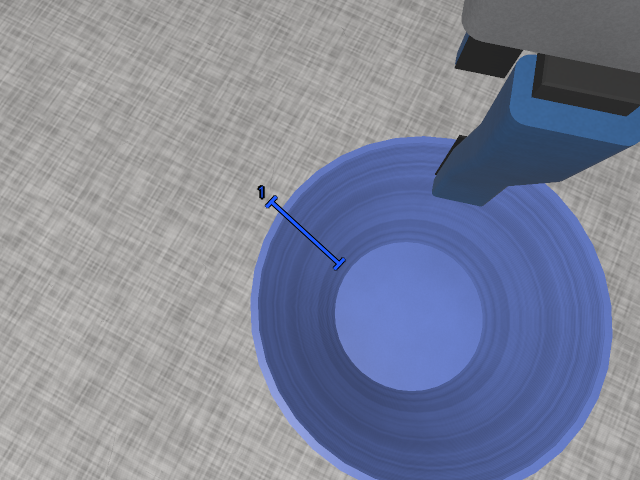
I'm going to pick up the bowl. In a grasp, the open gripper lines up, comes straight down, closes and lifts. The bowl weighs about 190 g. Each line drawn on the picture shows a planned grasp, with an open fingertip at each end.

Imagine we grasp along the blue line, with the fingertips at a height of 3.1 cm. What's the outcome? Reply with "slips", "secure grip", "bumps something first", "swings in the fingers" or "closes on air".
swings in the fingers
